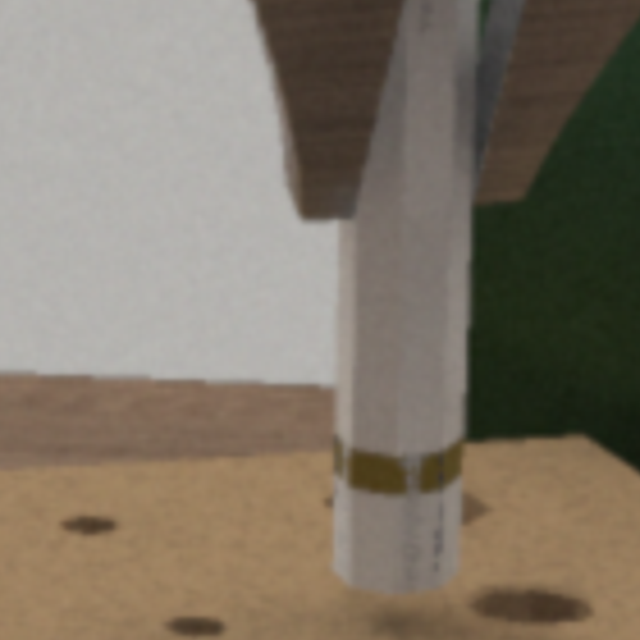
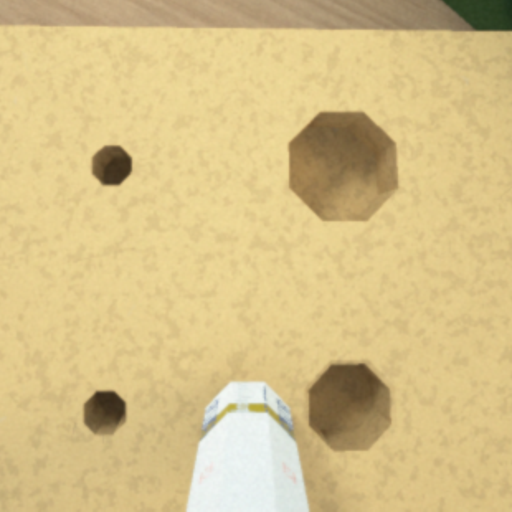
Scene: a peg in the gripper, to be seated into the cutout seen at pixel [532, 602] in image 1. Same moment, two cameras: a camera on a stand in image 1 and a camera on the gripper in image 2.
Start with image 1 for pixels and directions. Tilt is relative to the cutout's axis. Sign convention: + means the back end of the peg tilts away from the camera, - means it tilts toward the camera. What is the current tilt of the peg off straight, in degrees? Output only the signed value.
-5.8

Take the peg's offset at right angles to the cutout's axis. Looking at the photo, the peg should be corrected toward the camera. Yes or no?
No

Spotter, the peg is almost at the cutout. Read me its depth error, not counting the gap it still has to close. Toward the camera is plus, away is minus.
+8.5 mm

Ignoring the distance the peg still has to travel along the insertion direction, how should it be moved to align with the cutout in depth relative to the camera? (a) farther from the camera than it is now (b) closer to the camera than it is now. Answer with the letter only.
a

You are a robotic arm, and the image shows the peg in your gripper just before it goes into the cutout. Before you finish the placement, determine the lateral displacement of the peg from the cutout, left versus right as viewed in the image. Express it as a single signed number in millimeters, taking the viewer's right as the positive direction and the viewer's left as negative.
-17.2 mm

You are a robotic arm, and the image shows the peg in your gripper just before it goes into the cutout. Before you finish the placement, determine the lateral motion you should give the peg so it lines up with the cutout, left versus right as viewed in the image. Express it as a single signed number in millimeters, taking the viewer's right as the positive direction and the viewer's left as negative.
+17.2 mm

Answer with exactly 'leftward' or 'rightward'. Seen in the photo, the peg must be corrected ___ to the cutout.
rightward
